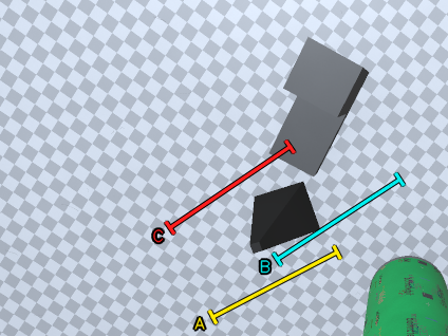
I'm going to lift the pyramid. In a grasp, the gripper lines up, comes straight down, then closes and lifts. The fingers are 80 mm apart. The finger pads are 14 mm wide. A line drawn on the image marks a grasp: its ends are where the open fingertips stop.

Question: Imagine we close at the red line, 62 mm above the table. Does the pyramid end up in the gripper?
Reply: No.
